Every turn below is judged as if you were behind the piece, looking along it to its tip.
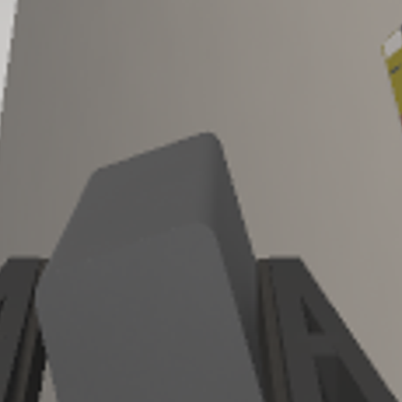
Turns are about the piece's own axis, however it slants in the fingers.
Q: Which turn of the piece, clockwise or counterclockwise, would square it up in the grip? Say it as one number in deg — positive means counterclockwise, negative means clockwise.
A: -18
